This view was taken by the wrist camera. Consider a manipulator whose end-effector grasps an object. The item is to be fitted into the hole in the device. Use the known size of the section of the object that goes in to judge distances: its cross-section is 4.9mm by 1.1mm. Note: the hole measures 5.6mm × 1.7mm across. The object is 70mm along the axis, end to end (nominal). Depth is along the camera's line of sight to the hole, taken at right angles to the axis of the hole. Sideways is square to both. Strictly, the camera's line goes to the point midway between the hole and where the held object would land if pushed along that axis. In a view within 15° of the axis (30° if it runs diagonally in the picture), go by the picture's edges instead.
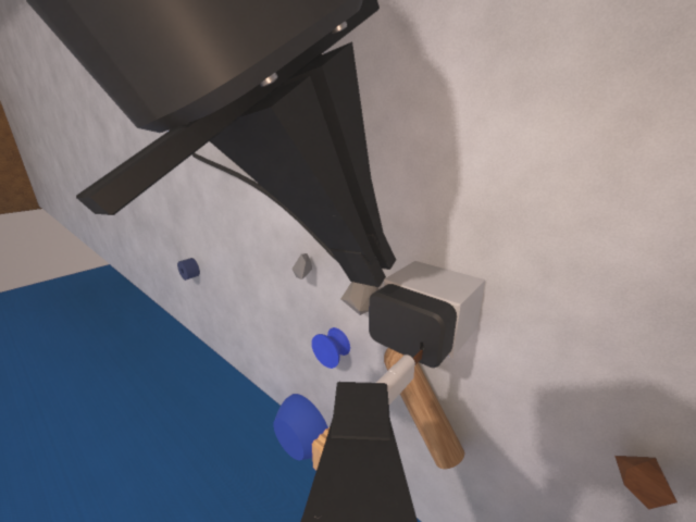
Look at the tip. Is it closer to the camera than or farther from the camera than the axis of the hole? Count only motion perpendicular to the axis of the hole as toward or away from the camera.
Farther

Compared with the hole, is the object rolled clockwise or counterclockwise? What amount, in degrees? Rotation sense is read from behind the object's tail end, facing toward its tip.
Hard to tell from this view: somewhere between 20.0° clockwise and 14.0° counterclockwise. A closer look or another angle would help.

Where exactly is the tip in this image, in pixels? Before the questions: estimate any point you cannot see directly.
[421, 353]

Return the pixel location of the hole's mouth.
[421, 346]

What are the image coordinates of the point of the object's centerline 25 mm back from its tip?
[393, 383]

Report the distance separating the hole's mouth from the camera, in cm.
16.2 cm

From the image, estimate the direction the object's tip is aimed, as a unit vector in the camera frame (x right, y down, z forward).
[0.64, -0.29, 0.71]

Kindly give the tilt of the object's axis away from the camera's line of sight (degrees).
43.7

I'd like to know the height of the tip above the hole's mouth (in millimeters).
0.1

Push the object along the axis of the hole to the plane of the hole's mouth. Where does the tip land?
[421, 353]

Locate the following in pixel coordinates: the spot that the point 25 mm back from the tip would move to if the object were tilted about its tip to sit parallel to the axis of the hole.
[393, 383]

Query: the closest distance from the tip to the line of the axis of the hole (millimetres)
4.0
